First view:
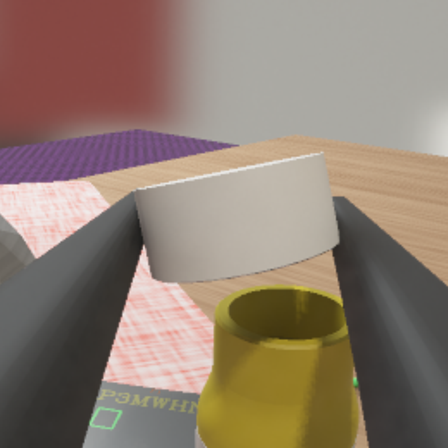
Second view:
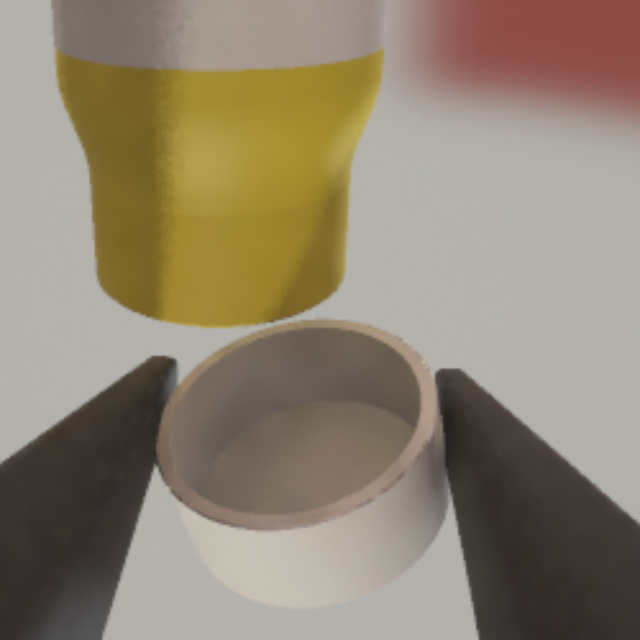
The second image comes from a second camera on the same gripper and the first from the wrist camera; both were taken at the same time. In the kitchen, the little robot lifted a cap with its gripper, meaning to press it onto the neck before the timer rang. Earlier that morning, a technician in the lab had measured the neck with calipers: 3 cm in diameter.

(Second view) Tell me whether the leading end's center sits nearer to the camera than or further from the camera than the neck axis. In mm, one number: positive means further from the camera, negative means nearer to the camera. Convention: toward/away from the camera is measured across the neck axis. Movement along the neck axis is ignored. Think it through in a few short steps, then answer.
The second view: leading end at [292, 412], neck at [220, 269]
The first view: leading end at [245, 258], neck at [288, 311]
Let g be the gap along the axis, d the offset away from the second view's camera, and s the offset to the right in the second view
s ≈ 8.9 mm
In the second view it looks 17.1 mm out along the axis: 0.9 g - 0.43 d + 0.02 s = 17.1
In the first view it looks 9.2 mm out along the axis: 0.9 g + 0.43 d - 0.01 s = 9.2
Solving: g = 14.6 mm, d = -8.9 mm
Final answer: -8.9
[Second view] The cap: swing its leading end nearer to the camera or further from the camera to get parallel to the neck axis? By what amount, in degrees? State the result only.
10 degrees further
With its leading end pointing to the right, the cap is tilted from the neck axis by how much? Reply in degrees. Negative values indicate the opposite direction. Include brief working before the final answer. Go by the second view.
Leading end at [292, 412]
10 mm back along its center line: [309, 466]
If it were straight, that would be at [289, 477]
The difference has a component of 19.4 px to the right
At about 7.87 px/mm, that's 19.4 / 7.87 = 2.5 mm
Its rear end leans asin(2.5 / 10) = 14° that way, so its leading end points to the left
Final answer: -14
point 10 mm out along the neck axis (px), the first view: [291, 266]
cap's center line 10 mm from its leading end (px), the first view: [235, 204]
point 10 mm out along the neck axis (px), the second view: [221, 341]
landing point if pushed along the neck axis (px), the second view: [296, 305]
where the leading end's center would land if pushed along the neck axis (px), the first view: [241, 328]
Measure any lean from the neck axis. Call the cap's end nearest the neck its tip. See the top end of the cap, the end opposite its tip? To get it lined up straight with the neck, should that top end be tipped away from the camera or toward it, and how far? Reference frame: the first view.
Toward the camera, 10 degrees.
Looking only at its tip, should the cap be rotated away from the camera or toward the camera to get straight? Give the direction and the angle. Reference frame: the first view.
Away from the camera, 10°
